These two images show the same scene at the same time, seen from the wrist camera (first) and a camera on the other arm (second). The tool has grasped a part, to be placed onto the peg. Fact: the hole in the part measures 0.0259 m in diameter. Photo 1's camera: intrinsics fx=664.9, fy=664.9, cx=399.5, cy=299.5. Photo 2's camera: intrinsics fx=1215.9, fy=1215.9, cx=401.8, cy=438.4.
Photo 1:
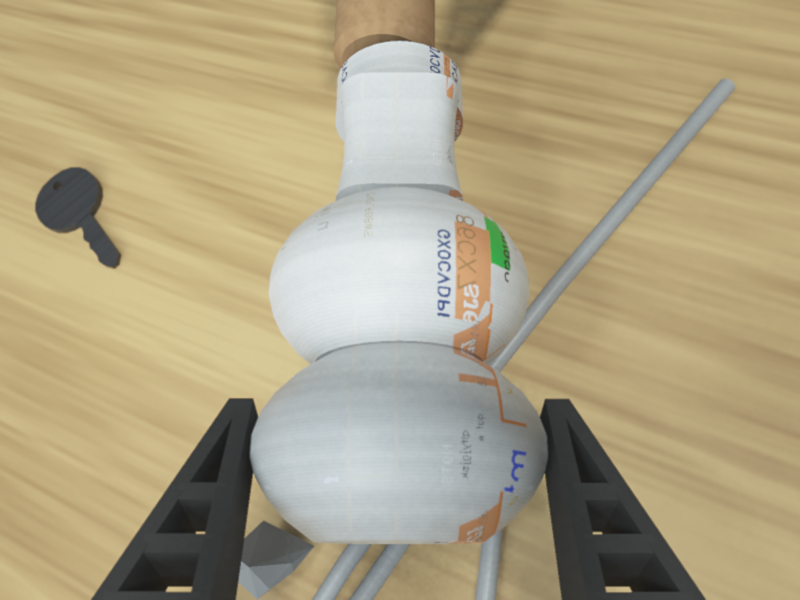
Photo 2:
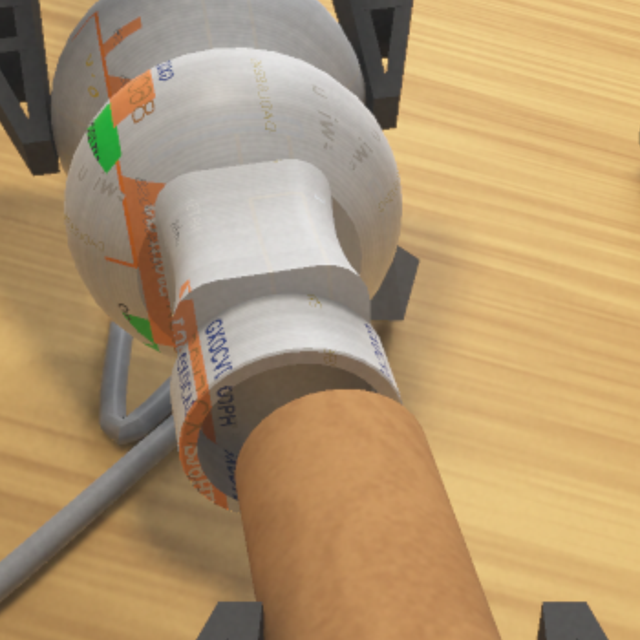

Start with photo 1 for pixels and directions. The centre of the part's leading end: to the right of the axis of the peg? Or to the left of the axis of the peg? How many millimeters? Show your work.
Leading end at (399, 85), peg at (384, 62)
Gap along the axis ≈ 5.9 mm
Pushed straight on, it lands at (400, 65)
Its miss has a component of 15.8 px to the right
Scale that way ≈ 4.01 px/mm
Offset = 15.8 / 4.01 = 3.9 mm
Answer: Right, 3.9 mm
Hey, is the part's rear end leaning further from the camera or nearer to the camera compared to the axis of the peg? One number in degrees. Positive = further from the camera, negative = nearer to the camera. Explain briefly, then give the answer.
If it were straight, the part would be seen about 55° from end-on
It's seen about 51° from end-on
Its rear end leans 55 - 51 = 4° nearer to the camera, so its leading end points further from the camera
Answer: -4
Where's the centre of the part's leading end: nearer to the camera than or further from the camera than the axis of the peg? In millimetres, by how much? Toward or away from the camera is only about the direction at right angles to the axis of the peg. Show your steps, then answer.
Photo 1: leading end at (399, 85), peg at (384, 62)
Photo 2: leading end at (294, 439), peg at (330, 458)
Let g be the gap along the axis, d the offset away from photo 1's camera, and s the offset to the right in photo 1
s ≈ 3.9 mm
In photo 1 it looks 5.0 mm out along the axis: 0.8 g + 0.6 d - 0.01 s = 5.0
In photo 2 it looks 3.7 mm out along the axis: 0.65 g - 0.75 d + 0.08 s = 3.7
Solving: g = 5.9 mm, d = 0.6 mm
Answer: Further, 0.6 mm
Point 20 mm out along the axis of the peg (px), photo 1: (382, 133)
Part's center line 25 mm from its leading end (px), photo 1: (399, 172)
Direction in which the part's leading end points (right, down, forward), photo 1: [0.00, -0.93, 0.36]
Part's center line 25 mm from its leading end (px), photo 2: (265, 326)
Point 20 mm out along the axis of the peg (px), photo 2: (306, 369)
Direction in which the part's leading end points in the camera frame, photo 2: [0.23, 0.67, -0.71]
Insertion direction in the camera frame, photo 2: [0.22, 0.62, -0.75]
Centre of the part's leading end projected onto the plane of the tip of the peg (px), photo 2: (301, 467)
